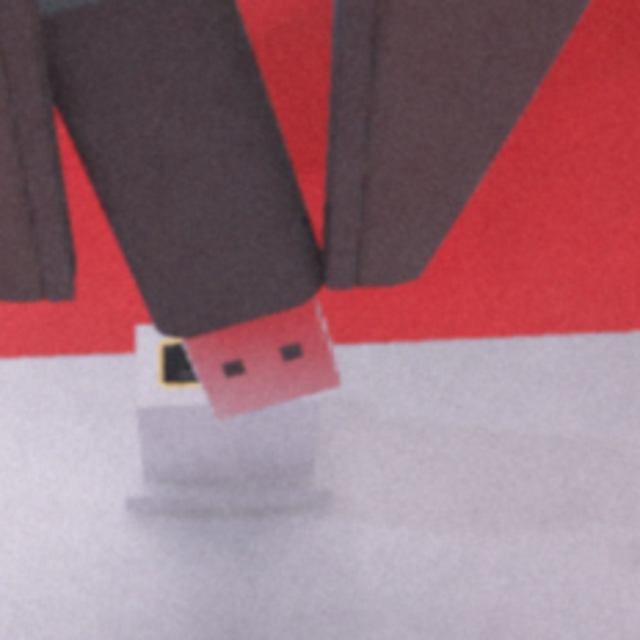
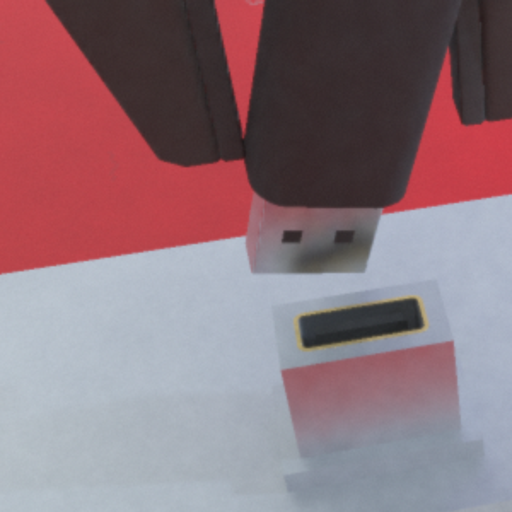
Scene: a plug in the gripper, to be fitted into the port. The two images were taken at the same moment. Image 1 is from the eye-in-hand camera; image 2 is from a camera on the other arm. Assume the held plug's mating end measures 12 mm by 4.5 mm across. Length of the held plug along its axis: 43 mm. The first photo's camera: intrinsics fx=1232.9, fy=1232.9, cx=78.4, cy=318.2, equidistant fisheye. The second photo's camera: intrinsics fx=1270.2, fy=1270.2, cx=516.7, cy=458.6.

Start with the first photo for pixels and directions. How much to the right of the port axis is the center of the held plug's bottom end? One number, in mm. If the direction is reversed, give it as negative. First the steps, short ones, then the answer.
Tip at (276, 389), port at (226, 361)
Gap along the axis ≈ 4.1 mm
Pushed straight in, it lands at (275, 415)
Its miss has a component of 50.0 px to the right
Scale that way ≈ 10.42 px/mm
Offset = 50.0 / 10.42 = 4.8 mm
Final answer: 4.8

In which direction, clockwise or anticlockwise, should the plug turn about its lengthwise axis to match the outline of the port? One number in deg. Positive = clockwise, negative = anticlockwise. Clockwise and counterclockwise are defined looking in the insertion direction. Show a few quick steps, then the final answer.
Across its tip, its midline runs from (214, 406) to (339, 371)
Matched to the port, that would run from (214, 403) to (340, 374)
So it's rolled about 4° anticlockwise
Final answer: 4

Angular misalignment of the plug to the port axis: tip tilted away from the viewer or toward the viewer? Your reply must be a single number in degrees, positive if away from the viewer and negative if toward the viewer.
-10

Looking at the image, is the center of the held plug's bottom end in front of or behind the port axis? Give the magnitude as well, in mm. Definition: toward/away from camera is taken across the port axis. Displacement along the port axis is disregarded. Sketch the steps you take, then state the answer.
The first photo: tip at (276, 389), port at (226, 361)
The second photo: tip at (305, 258), port at (361, 322)
Let g be the gap along the axis, d the offset away from the first photo's camera, and s the offset to the right in the first photo
s ≈ 4.8 mm
In the first photo it looks -2.6 mm out along the axis: 0.62 g + 0.79 d - 0.03 s = -2.6
In the second photo it looks 7.3 mm out along the axis: 0.76 g - 0.65 d + 0.02 s = 7.3
Solving: g = 4.1 mm, d = -6.3 mm
Final answer: In front, 6.3 mm

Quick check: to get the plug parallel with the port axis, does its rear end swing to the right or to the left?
Right

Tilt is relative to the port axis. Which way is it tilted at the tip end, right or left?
right

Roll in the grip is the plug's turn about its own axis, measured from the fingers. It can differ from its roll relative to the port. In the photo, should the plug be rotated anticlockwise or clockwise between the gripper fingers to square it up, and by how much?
It should be rotated 2° clockwise between the fingers.

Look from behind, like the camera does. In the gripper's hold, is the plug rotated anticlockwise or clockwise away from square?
It's rotated anticlockwise by 2 degrees.

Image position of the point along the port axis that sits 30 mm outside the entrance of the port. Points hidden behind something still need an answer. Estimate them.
(220, 127)

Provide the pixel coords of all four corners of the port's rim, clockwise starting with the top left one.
(161, 343), (289, 338), (293, 380), (161, 385)

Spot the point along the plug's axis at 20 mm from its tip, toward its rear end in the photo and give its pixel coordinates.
(211, 217)

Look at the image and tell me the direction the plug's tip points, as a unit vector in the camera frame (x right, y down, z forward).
[0.36, 0.74, 0.57]

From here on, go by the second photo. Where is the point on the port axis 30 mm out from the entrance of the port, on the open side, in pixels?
(319, 58)

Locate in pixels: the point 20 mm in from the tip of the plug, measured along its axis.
(338, 109)

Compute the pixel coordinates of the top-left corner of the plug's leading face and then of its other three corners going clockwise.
(244, 242), (357, 243), (365, 274), (251, 275)

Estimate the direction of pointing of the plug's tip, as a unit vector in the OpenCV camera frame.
[-0.28, 0.56, 0.78]

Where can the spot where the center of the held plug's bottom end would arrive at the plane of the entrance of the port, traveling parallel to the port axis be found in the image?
(311, 289)

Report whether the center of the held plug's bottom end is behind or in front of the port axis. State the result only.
Behind

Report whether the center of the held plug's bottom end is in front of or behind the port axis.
Behind

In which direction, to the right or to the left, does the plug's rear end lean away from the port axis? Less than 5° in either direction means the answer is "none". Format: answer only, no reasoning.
Right

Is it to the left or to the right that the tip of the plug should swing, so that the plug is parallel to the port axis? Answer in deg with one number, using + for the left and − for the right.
-16
